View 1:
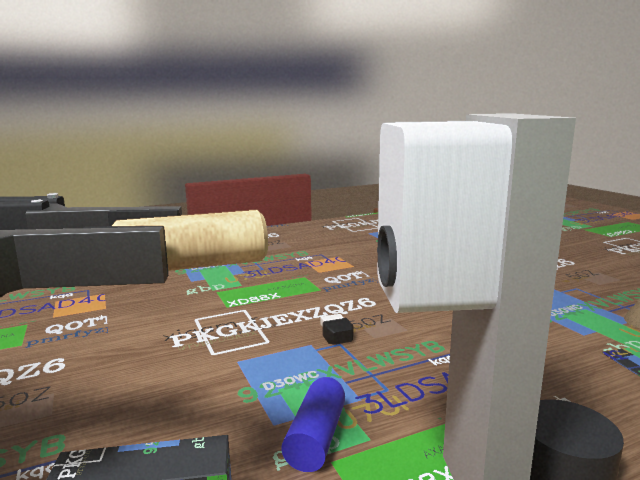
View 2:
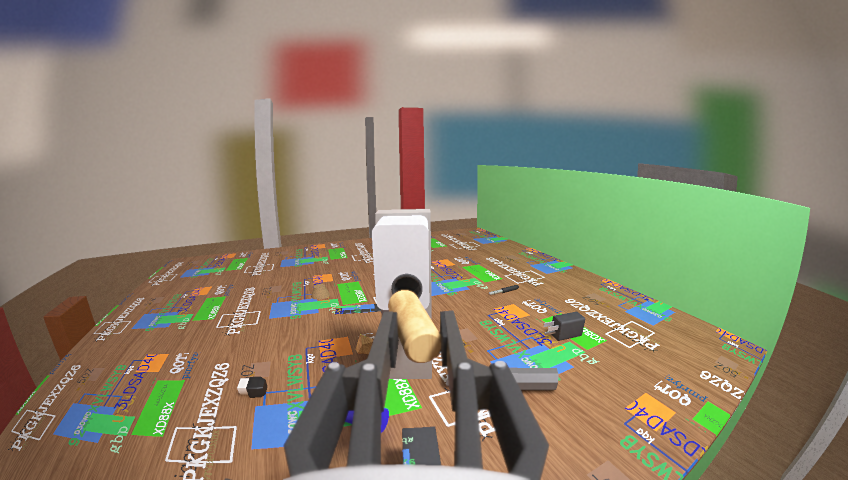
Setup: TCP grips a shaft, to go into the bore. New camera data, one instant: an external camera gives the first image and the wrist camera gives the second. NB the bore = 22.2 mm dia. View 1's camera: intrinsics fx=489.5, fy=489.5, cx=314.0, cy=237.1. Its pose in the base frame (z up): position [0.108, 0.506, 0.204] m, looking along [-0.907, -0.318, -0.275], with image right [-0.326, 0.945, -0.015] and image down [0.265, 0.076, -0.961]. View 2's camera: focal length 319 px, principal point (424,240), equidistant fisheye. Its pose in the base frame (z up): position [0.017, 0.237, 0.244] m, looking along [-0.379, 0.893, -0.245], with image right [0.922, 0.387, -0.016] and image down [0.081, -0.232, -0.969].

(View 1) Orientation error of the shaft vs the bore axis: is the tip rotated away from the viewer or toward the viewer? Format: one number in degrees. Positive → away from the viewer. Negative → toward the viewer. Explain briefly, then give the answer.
If it were straight, the shaft would be seen about 92° from end-on
It's seen about 78° from end-on
Its back end leans 92 - 78 = 14° toward the viewer, so its tip points away from the viewer
Final answer: +14

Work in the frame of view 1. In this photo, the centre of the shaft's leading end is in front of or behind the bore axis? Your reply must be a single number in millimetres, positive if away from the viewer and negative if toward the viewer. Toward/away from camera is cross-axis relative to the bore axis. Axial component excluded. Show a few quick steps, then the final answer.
View 1: tip at (263,235), bore at (383,256)
View 2: tip at (403,303), bore at (406,289)
Let g be the gap along the axis, d the offset away from view 1's camera, and s the offset downward in view 1
s ≈ -11.0 mm
In view 1 it looks 50.8 mm out along the axis: 0.98 g + 0.2 d + 0.01 s = 50.8
In view 2 it looks -1.4 mm across the axis (right is positive): -0.9 d + 0.43 s = -1.4
Solving: g = 52.7 mm, d = -3.7 mm
Final answer: -3.7

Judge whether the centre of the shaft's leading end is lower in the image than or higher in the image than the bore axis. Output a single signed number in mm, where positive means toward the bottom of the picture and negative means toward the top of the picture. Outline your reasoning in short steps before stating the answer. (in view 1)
Tip at (263,235), bore at (383,256)
Gap along the axis ≈ 52.6 mm
Pushed straight in, it lands at (383,231)
Its miss has a component of 24.9 px toward the top of the picture
Scale that way ≈ 2.26 px/mm
Offset = 24.9 / 2.26 = 11.0 mm
Final answer: -11.0

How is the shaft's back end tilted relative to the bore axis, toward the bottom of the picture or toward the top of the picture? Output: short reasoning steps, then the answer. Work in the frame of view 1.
Tip at (263,235)
30 mm back along its center line: (192,241)
If it were straight, that would be at (192,237)
The difference has a component of 4.4 px toward the bottom of the picture
At about 2.38 px/mm, that's 4.4 / 2.38 = 1.8 mm
Its back end leans asin(1.8 / 30) = 3° that way, so its tip points toward the top of the picture
Final answer: Down

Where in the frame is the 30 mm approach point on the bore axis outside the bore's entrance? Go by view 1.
(315,258)

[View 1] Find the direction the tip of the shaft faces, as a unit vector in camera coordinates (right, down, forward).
[0.95, -0.09, 0.30]

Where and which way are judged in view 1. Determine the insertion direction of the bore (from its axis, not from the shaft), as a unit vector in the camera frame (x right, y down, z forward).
[1.00, -0.03, 0.06]

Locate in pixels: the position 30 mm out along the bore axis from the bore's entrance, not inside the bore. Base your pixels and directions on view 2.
(405,304)

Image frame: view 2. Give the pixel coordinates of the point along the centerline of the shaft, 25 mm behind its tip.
(410,319)

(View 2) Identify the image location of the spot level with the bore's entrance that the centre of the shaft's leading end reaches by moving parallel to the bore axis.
(406,277)

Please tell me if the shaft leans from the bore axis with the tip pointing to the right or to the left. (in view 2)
Left

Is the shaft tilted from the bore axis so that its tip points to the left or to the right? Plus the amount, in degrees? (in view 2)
14° left
